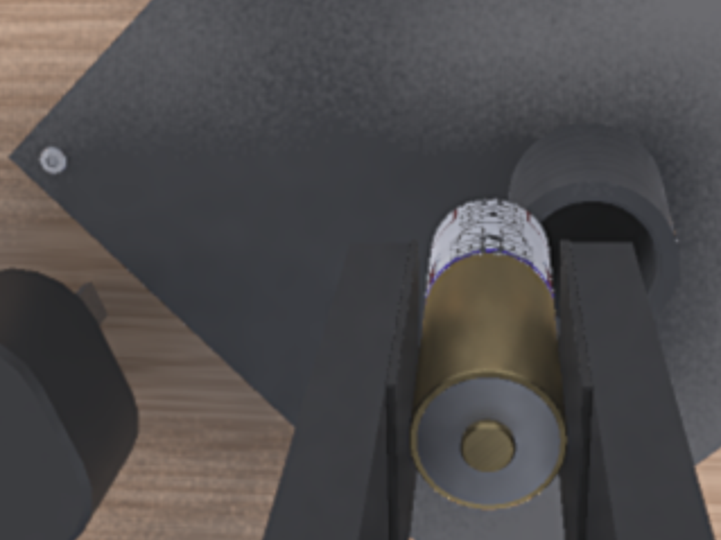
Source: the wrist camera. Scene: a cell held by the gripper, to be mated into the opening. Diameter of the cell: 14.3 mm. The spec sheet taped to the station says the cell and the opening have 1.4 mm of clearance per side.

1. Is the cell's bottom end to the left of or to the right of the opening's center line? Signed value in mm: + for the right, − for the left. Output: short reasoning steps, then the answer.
Leading end at (489, 253), opening at (589, 265)
Gap along the axis ≈ 7.2 mm
Pushed straight in, it lands at (492, 234)
Its miss has a component of 98.4 px to the left
Scale that way ≈ 7.82 px/mm
Offset = 98.4 / 7.82 = 12.6 mm
=> -12.6

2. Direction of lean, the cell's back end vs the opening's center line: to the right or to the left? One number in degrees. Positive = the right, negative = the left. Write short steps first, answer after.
Leading end at (489, 253)
50 mm back along its center line: (487, 442)
If it were straight, that would be at (464, 443)
The difference has a component of 23.5 px to the right
At about 11.15 px/mm, that's 23.5 / 11.15 = 2.1 mm
Its back end leans asin(2.1 / 50) = 2° that way, so its leading end points to the left
=> 2

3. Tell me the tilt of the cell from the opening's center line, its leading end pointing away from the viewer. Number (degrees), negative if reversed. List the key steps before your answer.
Leading end at (489, 253)
50 mm back along its center line: (487, 442)
If it were straight, that would be at (464, 443)
The difference has a component of 1.8 px toward the viewer
At about 9.83 px/mm, that's 1.8 / 9.83 = 0.2 mm
Its back end leans asin(0.2 / 50) = 0° that way
=> 0

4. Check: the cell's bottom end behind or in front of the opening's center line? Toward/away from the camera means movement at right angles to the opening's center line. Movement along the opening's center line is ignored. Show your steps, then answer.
Leading end at (489, 253), opening at (589, 265)
Gap along the axis ≈ 7.2 mm
Pushed straight in, it lands at (492, 234)
Its miss has a component of 29.5 px toward the viewer
Scale that way ≈ 7.31 px/mm
Offset = 29.5 / 7.31 = 4.0 mm
=> in front
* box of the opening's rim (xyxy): [523, 202, 657, 326]
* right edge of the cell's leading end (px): (547, 253)
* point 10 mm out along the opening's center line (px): (591, 294)
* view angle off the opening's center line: 21°
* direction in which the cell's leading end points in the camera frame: [0.08, -0.40, 0.91]
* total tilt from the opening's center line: 2°
